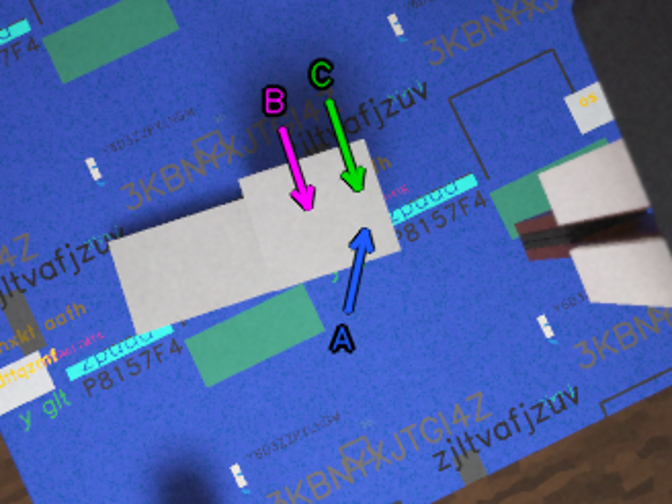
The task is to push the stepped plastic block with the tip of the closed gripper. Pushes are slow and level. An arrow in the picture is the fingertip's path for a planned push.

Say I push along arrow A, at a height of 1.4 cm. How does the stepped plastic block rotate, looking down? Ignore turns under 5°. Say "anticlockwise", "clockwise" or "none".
anticlockwise
